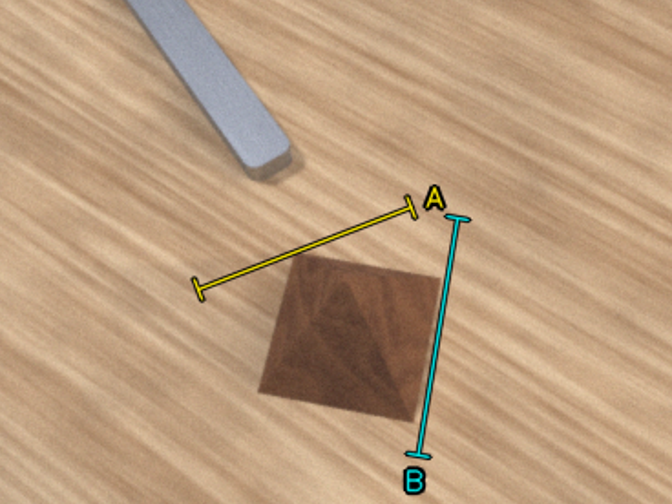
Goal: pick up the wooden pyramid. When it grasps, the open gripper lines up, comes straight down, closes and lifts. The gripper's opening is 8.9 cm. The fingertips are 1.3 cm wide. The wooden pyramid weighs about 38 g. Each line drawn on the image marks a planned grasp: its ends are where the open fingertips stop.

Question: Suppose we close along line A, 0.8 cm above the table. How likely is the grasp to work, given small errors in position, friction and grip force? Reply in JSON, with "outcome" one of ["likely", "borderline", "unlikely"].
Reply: {"outcome": "unlikely"}
